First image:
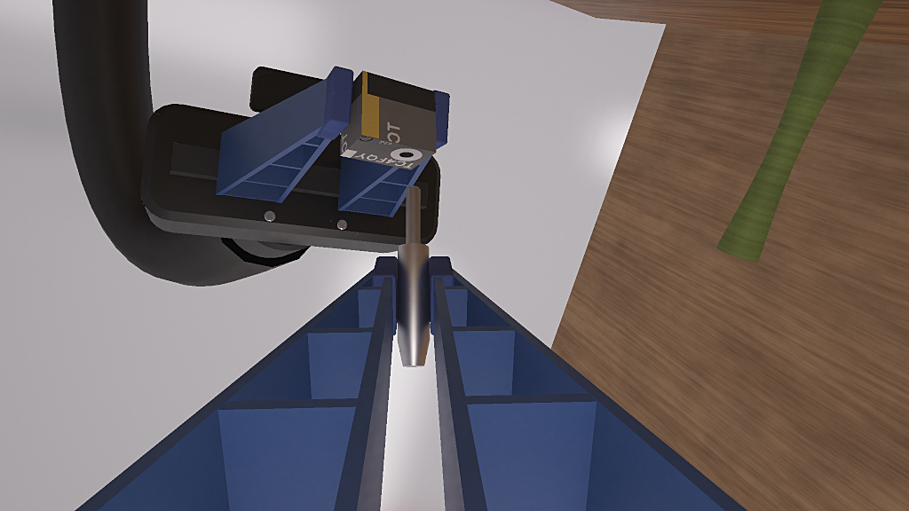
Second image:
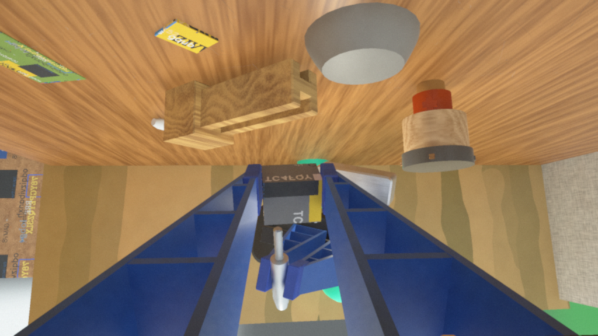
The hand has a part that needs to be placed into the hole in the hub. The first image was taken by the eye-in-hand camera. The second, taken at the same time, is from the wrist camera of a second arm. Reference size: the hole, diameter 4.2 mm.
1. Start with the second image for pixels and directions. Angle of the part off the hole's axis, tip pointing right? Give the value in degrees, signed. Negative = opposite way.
-2
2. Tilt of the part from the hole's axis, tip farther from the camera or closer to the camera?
Closer
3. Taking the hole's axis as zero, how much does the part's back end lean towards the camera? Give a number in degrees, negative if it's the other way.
-3
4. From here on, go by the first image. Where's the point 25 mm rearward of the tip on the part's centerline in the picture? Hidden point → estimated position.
(413, 272)
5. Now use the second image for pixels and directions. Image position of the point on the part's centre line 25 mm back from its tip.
(279, 269)
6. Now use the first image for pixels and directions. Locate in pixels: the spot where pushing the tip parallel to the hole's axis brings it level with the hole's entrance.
(412, 151)
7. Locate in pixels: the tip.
(413, 187)
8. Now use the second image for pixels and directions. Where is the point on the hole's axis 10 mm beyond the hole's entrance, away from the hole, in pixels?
(279, 230)
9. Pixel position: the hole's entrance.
(279, 211)
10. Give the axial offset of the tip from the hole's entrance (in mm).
11.0
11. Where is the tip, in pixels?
(277, 228)
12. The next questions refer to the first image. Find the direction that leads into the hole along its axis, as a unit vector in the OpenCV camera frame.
[-0.02, -0.98, 0.22]
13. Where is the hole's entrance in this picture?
(406, 154)
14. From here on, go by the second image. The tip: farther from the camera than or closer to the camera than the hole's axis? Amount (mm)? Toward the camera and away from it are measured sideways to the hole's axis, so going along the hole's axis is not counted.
2.7 mm farther
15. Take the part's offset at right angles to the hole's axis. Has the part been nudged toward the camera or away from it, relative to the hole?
Away from it
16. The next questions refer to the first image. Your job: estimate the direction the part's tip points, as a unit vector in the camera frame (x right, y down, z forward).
[-0.02, -0.96, 0.28]
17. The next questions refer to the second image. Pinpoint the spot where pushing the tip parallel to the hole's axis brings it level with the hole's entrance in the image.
(277, 207)
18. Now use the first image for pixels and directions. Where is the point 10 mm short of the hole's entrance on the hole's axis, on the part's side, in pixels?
(406, 186)
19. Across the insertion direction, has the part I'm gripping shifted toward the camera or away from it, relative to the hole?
It has shifted toward the camera.
